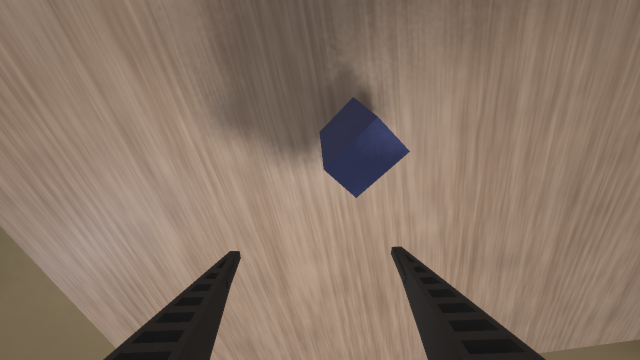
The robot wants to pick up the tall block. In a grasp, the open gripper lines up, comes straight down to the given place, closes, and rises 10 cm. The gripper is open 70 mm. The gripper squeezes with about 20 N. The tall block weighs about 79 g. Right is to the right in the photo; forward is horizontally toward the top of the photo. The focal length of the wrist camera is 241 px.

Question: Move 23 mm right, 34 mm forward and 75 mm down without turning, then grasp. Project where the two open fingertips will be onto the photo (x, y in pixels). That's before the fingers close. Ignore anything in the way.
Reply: (297, 137) and (398, 136)

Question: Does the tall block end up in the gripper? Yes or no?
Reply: Yes
